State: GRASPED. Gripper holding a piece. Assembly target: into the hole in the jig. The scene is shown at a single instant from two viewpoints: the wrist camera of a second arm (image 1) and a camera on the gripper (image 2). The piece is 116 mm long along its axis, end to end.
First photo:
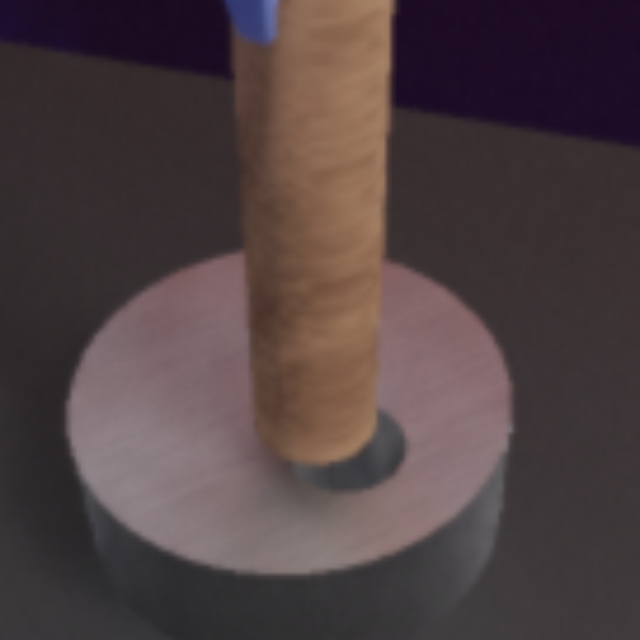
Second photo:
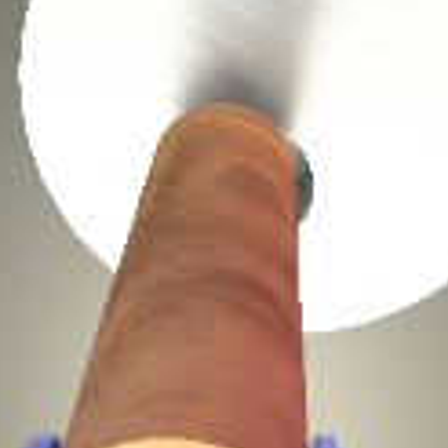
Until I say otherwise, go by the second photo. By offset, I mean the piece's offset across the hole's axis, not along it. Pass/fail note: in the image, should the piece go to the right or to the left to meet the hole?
To the right

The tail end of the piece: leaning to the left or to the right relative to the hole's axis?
Right

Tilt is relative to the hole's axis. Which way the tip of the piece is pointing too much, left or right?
It points too much to the left.

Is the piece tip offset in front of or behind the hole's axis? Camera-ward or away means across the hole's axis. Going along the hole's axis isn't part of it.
In front

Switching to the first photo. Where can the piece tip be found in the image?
[314, 418]

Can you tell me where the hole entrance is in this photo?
[346, 445]

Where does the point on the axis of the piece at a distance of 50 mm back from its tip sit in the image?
[312, 239]

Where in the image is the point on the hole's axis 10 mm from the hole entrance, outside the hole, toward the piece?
[345, 415]

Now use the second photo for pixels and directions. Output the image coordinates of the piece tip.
[223, 172]

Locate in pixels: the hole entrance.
[245, 185]

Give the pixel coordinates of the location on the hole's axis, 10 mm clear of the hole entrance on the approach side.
[241, 203]

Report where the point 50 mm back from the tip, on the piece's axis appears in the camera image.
[208, 282]

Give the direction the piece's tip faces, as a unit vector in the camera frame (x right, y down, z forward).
[-0.06, -0.23, 0.97]

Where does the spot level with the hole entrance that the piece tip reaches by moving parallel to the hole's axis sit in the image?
[227, 156]

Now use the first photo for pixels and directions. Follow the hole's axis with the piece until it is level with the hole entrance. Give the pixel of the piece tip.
[315, 446]
